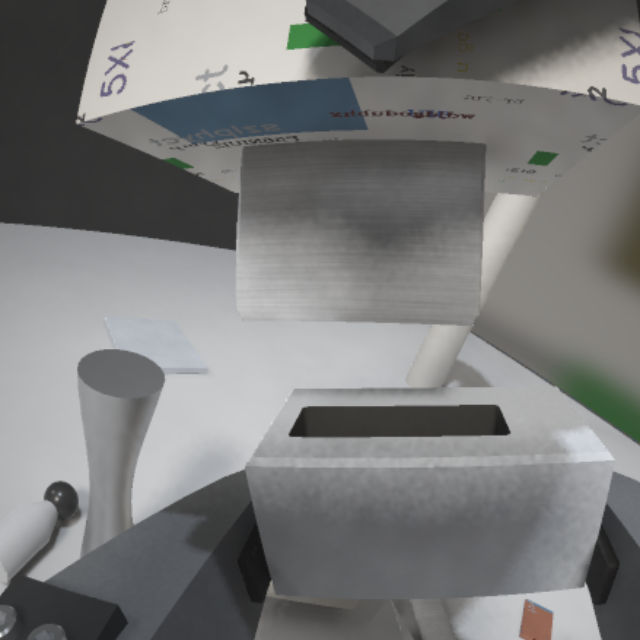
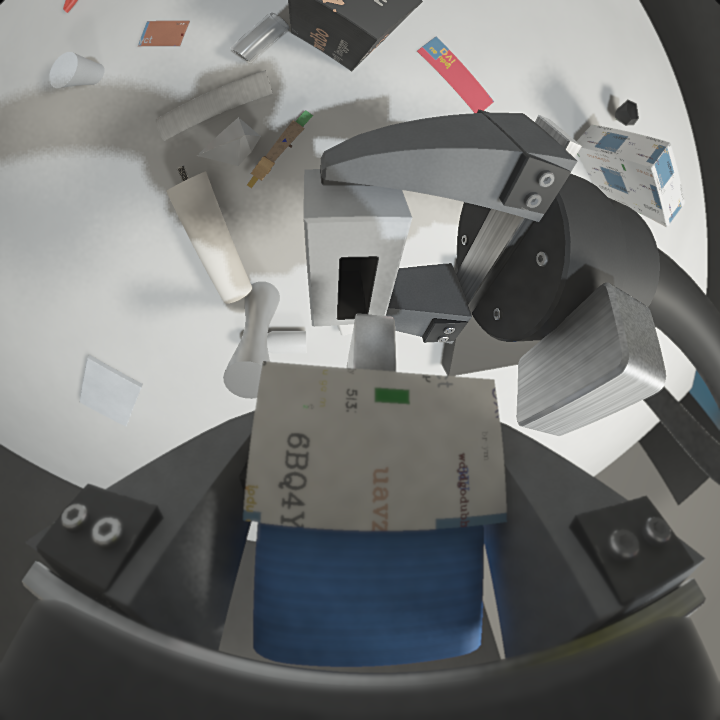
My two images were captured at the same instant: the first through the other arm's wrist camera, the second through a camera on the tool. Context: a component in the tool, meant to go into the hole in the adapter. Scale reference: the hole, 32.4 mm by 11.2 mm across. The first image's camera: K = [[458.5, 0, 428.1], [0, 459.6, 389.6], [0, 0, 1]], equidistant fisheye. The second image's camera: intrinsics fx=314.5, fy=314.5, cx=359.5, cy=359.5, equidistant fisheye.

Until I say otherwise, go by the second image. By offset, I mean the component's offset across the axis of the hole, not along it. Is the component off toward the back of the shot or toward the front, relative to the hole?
Toward the back
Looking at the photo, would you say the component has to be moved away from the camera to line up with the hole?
No
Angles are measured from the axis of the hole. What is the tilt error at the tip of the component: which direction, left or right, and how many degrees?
Right, 8.0°
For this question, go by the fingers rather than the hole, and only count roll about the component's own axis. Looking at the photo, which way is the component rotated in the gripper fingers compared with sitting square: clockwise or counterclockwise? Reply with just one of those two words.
clockwise
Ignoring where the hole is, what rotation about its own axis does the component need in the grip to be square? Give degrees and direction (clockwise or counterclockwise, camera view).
7.8° counterclockwise
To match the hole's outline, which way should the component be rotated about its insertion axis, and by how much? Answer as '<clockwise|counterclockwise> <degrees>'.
counterclockwise 2.0
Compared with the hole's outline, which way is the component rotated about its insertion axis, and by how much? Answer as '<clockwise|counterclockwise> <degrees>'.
clockwise 2.0
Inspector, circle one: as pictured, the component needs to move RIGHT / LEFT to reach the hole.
Left
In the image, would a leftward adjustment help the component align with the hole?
Yes
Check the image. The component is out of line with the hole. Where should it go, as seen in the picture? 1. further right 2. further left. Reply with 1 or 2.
2
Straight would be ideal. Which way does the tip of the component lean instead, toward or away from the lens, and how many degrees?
Away from the lens, 3.7°
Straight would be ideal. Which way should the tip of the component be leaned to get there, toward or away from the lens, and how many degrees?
Toward the lens, 3.7°
